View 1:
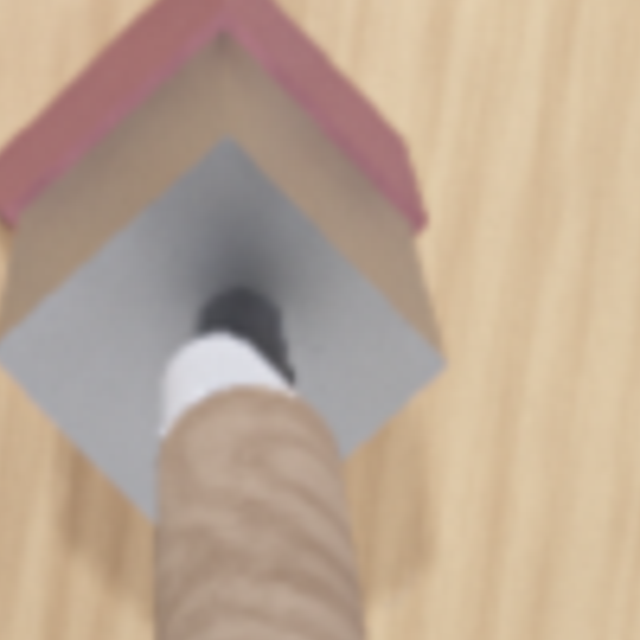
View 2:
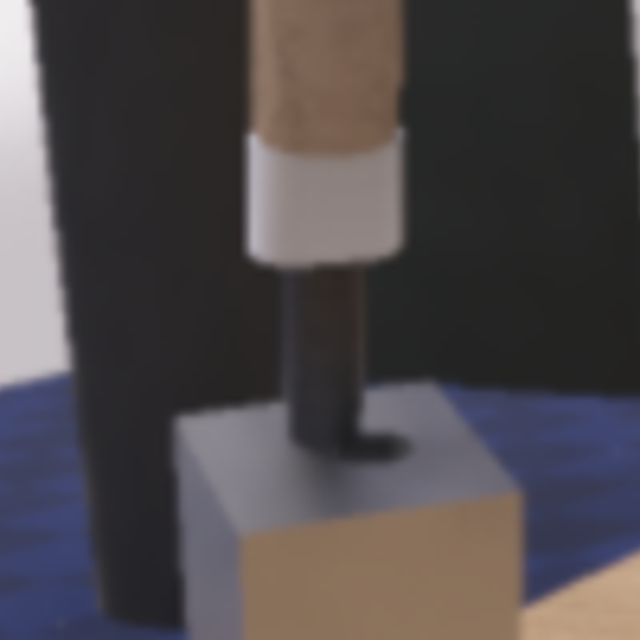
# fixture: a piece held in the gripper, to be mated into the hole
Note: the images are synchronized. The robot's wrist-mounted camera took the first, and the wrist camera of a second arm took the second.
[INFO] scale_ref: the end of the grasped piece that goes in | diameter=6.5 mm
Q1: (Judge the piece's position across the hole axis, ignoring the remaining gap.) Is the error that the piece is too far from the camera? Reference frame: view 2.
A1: Yes
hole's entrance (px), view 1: (246, 386)
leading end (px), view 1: (239, 330)
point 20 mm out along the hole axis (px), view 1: (251, 483)
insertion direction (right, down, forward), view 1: [-0.05, -0.16, 0.99]
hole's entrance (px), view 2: (373, 447)
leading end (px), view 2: (324, 436)
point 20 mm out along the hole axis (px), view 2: (367, 221)
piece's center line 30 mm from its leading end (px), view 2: (325, 92)
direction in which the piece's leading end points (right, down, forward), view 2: [0.00, 0.92, 0.40]
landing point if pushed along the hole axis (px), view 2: (324, 441)
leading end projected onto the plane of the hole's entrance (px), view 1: (239, 328)
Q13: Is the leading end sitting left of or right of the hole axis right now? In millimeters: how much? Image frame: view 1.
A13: left, 0.4 mm
